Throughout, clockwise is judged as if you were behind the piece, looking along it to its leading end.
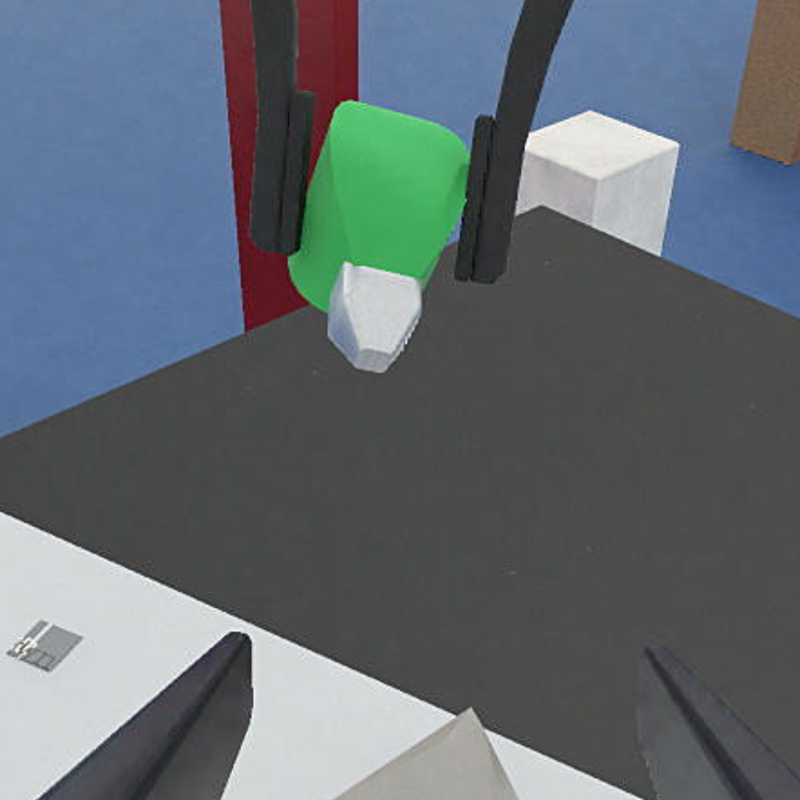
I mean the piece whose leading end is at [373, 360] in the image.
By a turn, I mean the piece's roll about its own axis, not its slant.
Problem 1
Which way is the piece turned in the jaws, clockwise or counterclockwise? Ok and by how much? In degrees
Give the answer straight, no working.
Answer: Counterclockwise, 16.8°
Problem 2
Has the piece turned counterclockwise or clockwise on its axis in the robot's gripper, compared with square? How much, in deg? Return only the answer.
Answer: Counterclockwise, 16.8°
